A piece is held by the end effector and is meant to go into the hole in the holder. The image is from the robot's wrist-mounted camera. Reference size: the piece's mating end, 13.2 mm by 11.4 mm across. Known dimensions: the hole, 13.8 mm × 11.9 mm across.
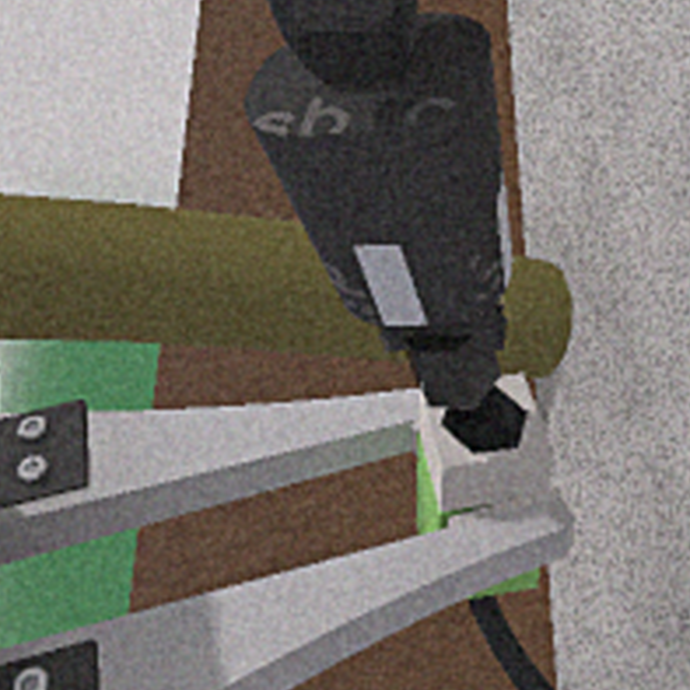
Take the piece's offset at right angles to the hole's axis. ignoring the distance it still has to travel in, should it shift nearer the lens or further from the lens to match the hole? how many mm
further from the lens, 1.7 mm

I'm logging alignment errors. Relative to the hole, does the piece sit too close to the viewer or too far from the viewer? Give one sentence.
It sits too close to the viewer.

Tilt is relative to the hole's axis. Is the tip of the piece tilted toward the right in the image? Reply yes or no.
yes

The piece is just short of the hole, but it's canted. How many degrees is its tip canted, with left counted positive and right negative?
-14°

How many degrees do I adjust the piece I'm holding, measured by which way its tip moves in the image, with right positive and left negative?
-14°

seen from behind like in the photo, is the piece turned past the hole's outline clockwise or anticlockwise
clockwise

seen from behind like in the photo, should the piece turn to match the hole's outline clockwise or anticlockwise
anticlockwise

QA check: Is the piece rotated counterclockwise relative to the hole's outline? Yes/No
No

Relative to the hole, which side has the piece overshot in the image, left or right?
Left

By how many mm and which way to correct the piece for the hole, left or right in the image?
4.3 mm right

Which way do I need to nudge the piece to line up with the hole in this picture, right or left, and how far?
Right, 4.3 mm
